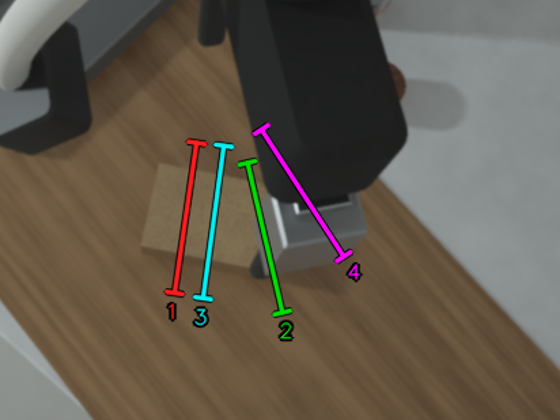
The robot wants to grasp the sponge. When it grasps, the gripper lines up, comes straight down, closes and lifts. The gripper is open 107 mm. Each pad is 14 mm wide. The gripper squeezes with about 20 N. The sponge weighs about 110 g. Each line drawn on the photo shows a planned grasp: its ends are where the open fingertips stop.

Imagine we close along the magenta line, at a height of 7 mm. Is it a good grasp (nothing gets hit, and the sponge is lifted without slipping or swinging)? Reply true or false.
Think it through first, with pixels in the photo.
Open fingertips: (261, 129) and (343, 256)
Way in: clear.
Between the pads: nothing. They close 4 mm to the side of it.
Answer: false
